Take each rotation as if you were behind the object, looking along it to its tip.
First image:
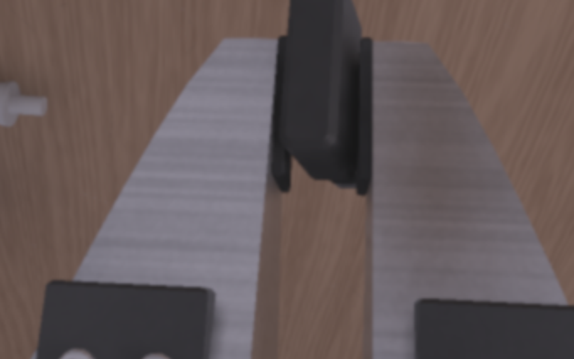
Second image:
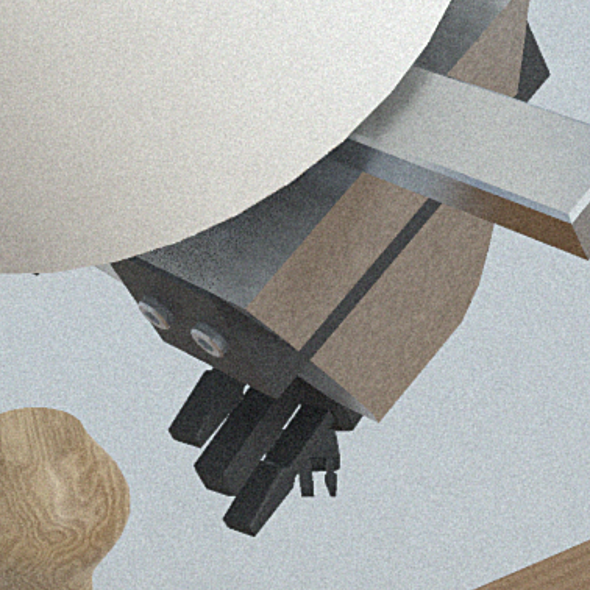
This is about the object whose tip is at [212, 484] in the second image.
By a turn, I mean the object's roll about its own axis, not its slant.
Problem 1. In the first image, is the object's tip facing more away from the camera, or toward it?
Away
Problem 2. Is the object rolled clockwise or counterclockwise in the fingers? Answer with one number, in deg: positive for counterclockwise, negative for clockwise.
-1
